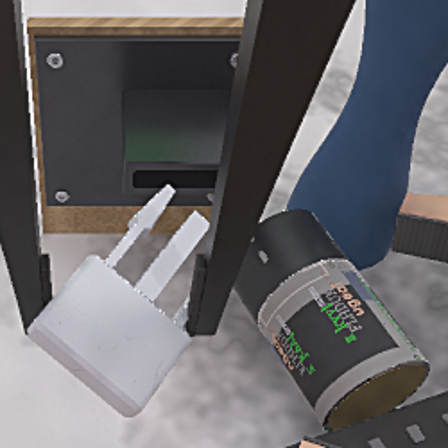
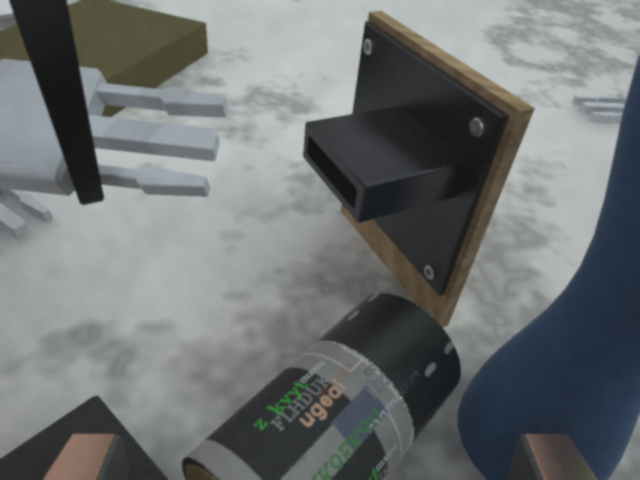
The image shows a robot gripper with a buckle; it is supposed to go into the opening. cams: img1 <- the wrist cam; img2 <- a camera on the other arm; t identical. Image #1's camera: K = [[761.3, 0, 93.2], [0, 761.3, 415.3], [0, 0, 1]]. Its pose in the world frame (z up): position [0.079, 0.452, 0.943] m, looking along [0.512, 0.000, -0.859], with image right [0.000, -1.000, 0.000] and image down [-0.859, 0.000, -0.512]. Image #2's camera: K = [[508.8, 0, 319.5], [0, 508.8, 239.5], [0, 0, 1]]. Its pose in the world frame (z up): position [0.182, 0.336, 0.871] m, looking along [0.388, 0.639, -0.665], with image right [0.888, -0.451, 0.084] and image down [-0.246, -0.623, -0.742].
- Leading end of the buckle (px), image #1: (199, 221)
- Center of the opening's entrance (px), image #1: (181, 179)
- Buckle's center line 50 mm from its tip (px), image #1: (83, 372)
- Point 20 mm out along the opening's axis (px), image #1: (186, 233)
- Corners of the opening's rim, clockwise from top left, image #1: (133, 170), (232, 170), (228, 188), (132, 188)
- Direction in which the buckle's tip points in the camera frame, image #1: [0.54, -0.73, 0.41]
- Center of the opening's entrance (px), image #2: (330, 170)
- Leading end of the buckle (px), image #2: (216, 145)
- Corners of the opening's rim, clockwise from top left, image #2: (308, 134), (357, 189), (354, 210), (306, 154)
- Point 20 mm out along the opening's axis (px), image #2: (256, 186)
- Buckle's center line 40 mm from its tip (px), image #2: (32, 125)
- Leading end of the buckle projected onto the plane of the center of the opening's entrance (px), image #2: (338, 123)
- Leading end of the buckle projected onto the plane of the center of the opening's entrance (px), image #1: (191, 137)
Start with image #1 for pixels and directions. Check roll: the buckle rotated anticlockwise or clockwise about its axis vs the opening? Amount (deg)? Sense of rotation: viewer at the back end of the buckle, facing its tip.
Clockwise, 25°
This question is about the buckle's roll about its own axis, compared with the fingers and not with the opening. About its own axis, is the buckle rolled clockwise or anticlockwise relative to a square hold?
Clockwise
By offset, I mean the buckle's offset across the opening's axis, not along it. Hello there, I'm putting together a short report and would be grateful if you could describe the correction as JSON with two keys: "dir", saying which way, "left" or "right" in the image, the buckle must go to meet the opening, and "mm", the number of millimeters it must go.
{"dir": "left", "mm": 3.5}
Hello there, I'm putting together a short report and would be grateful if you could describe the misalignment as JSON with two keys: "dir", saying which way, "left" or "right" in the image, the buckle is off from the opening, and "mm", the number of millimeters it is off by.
{"dir": "right", "mm": 3.5}
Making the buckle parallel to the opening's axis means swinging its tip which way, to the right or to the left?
Left
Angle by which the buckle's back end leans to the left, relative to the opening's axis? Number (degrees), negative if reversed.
32
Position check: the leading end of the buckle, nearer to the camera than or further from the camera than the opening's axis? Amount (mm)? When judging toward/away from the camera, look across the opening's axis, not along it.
Nearer, 13.4 mm
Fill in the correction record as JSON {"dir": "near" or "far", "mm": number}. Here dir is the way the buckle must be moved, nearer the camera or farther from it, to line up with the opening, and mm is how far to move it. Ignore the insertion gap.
{"dir": "far", "mm": 13.4}
